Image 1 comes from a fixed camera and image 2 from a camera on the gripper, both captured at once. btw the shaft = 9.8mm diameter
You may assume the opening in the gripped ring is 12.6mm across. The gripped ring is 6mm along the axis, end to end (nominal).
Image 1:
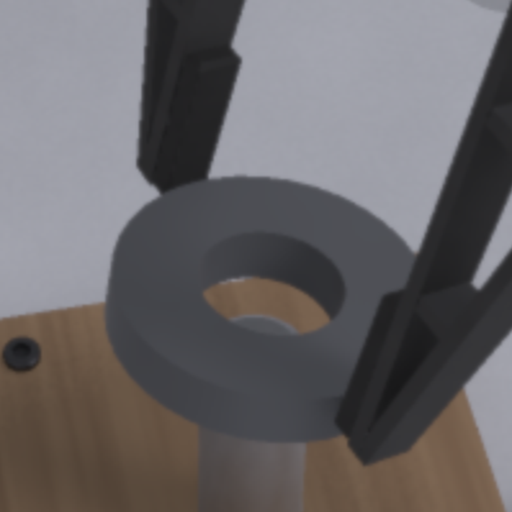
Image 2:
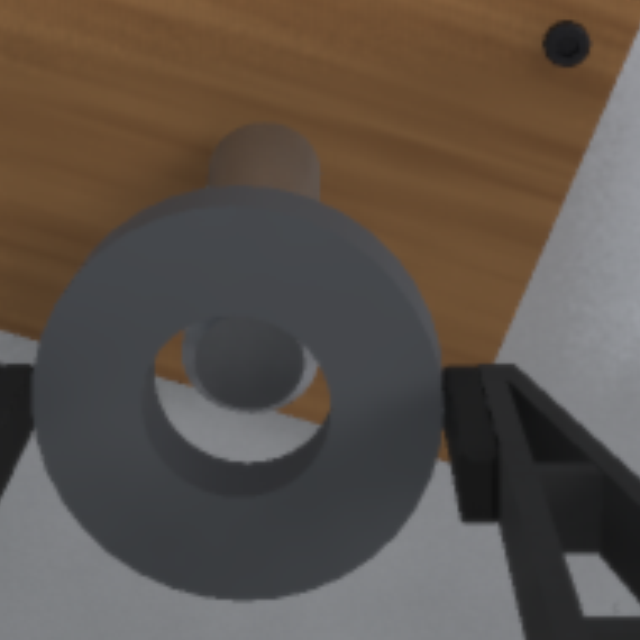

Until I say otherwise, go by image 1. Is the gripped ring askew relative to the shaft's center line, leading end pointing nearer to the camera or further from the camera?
nearer

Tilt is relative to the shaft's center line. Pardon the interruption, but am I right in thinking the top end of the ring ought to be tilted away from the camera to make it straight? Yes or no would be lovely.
No

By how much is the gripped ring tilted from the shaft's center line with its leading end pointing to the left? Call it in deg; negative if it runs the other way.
7.5

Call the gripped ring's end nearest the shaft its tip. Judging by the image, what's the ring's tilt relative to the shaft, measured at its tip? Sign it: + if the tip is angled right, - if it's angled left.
-7.5°
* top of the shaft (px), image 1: [255, 352]
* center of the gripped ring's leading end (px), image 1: [261, 328]
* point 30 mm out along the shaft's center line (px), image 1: [262, 124]
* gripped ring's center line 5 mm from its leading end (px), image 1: [270, 286]
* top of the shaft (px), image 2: [249, 362]
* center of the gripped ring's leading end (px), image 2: [244, 376]
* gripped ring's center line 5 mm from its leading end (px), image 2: [236, 404]
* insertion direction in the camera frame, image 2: [0.01, -0.34, 0.94]
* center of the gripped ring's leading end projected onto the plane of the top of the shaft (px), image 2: [246, 353]
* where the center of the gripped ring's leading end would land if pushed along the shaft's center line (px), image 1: [260, 347]

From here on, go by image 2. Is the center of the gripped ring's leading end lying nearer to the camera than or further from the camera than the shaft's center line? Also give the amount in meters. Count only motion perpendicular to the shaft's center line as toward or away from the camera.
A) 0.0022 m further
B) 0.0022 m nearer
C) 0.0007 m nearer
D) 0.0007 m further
C

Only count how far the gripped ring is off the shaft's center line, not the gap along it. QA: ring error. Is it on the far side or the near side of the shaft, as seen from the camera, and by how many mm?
Near side, 0.7 mm

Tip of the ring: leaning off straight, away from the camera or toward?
Away
